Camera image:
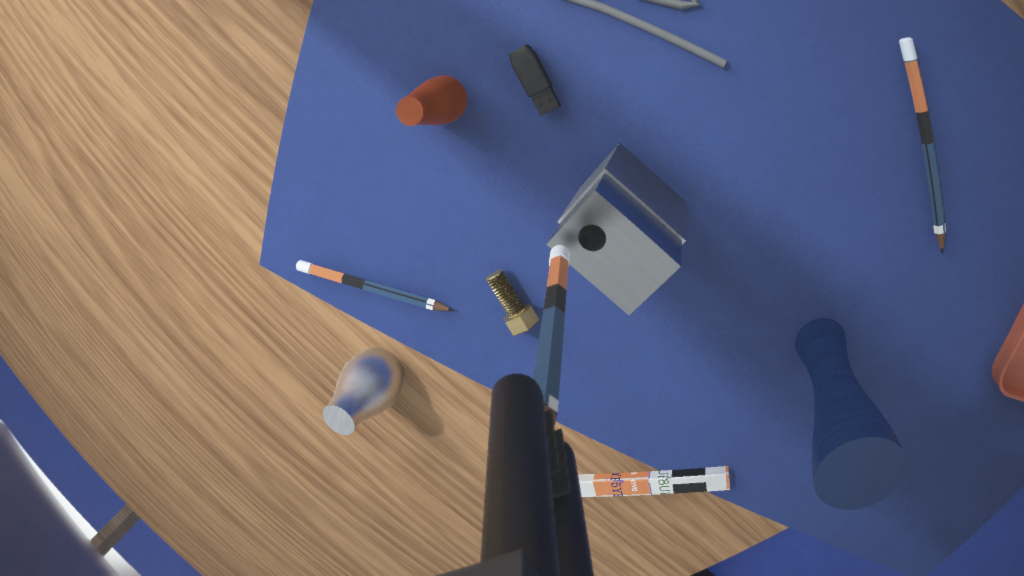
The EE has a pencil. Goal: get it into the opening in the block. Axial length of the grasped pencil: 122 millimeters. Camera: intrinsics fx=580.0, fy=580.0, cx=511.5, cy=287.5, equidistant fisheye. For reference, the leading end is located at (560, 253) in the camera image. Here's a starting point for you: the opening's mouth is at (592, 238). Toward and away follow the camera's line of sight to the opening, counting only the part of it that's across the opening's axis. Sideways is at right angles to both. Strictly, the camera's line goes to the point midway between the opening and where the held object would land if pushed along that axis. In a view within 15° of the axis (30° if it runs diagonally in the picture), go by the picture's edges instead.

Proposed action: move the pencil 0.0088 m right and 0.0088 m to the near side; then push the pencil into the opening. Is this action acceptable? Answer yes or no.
No. Swing the pencil's tail end 8 degrees left and 6 degrees to the far side, pivoting on its leading end. Then make that move, and guide it straight in.
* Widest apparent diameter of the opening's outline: 29 px
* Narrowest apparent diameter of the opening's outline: 26 px
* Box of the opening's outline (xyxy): [578, 224, 606, 251]
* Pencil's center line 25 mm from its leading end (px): (557, 277)
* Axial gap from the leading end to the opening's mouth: 0.0086 m
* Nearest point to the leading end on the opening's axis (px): (588, 245)
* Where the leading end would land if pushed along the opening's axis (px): (564, 245)
